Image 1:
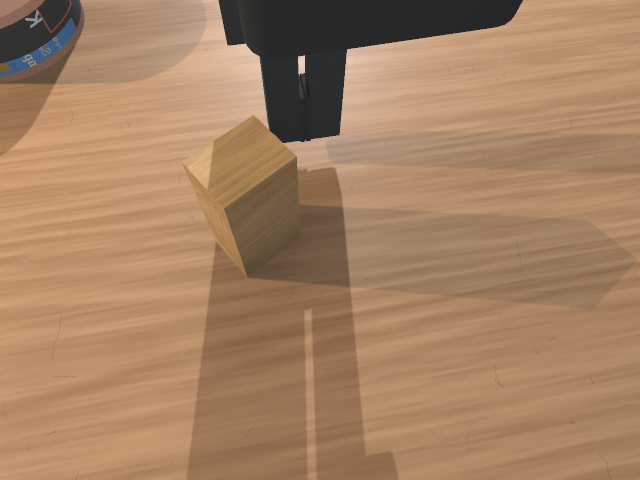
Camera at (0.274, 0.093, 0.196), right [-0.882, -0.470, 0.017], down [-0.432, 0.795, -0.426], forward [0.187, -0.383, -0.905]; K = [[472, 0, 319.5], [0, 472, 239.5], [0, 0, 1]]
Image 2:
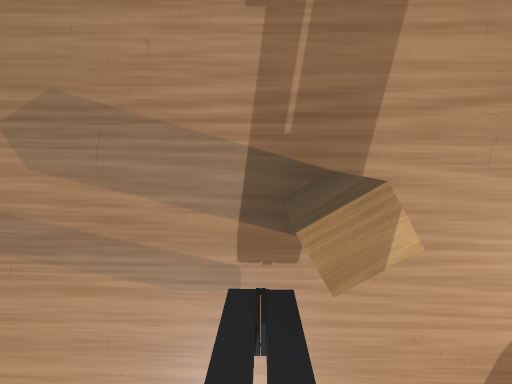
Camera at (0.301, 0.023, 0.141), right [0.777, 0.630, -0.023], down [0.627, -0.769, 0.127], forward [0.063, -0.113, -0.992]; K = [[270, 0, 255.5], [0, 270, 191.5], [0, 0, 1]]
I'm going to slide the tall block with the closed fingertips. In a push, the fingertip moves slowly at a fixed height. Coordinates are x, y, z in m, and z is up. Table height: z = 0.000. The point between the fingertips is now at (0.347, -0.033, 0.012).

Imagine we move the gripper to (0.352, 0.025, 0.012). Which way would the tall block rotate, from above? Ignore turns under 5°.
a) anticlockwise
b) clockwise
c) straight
a

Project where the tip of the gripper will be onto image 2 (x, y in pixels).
(343, 220)

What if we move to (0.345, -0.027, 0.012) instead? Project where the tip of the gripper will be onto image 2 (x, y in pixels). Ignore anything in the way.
(265, 288)
